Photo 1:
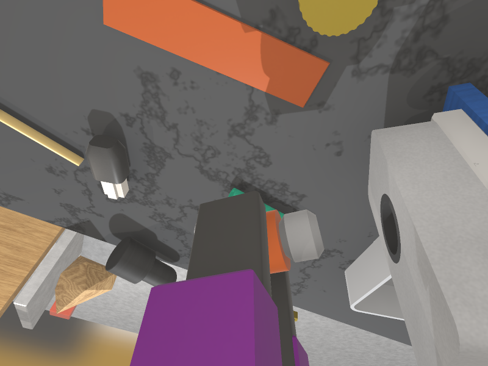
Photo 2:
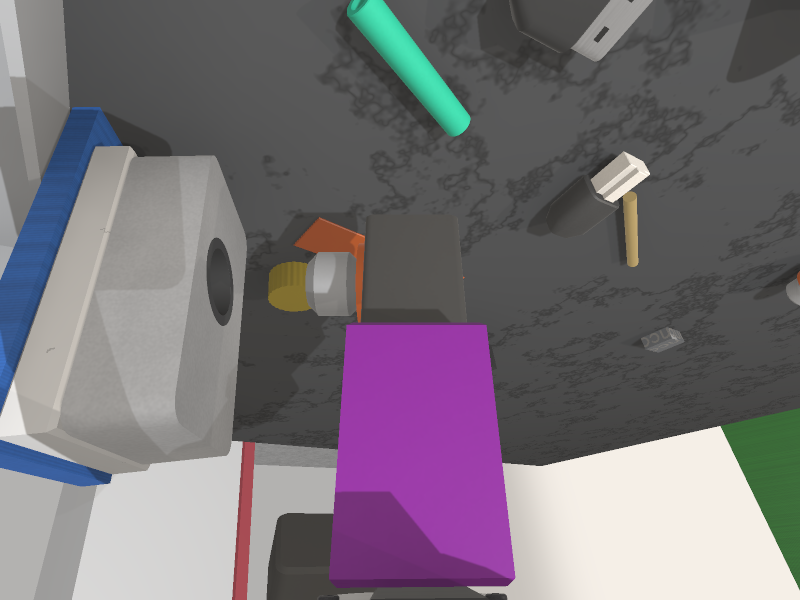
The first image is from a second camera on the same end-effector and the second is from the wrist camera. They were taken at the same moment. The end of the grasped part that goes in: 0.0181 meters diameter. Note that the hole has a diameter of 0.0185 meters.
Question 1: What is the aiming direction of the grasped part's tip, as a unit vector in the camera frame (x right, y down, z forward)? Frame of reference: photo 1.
[0.95, -0.24, -0.22]
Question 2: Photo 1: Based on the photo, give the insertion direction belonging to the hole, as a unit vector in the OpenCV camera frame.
[0.96, -0.11, -0.26]
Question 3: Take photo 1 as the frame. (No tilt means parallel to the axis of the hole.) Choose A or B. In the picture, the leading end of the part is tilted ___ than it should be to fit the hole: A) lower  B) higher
B
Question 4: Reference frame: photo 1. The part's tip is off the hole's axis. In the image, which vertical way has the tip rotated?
Up
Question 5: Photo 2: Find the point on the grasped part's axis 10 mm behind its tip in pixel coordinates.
(345, 284)
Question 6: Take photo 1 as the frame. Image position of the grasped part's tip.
(320, 231)
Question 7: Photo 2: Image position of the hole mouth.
(221, 281)
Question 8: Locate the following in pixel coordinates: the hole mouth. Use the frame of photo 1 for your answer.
(389, 227)
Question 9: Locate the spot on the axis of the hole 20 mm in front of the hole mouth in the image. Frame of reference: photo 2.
(295, 277)
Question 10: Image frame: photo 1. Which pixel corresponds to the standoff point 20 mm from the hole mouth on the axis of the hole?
(330, 231)
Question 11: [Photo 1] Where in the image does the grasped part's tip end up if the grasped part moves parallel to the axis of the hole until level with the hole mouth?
(390, 227)
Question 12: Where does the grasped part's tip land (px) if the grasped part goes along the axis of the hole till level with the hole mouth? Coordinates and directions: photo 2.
(222, 289)
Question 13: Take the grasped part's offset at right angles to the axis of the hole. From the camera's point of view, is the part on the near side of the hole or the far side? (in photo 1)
The near side.
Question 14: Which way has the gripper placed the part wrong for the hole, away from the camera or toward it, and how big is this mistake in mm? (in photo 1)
Toward the camera, 2.2 mm.
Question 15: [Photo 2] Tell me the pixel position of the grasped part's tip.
(310, 284)
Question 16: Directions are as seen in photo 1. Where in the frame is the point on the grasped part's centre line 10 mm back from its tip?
(293, 237)
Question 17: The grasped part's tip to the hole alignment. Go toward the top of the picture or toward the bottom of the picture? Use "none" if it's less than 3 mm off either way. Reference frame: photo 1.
none
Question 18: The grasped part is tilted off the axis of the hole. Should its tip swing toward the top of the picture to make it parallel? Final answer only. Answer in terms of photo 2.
no
